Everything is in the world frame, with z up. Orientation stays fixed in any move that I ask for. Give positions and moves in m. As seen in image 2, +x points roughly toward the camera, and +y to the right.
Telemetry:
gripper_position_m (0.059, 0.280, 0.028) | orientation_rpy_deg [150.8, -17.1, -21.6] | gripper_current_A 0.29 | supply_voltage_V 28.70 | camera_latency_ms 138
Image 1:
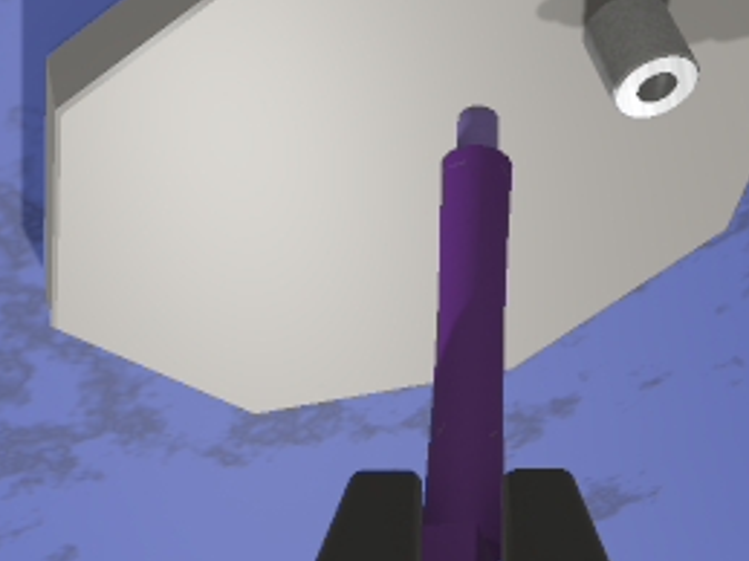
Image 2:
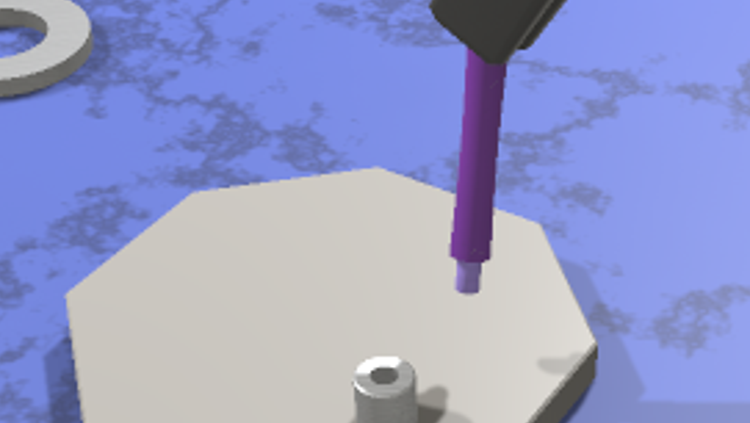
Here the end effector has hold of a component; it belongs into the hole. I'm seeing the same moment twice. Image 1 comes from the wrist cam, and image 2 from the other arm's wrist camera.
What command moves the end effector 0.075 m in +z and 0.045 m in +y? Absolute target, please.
(0.059, 0.325, 0.103)
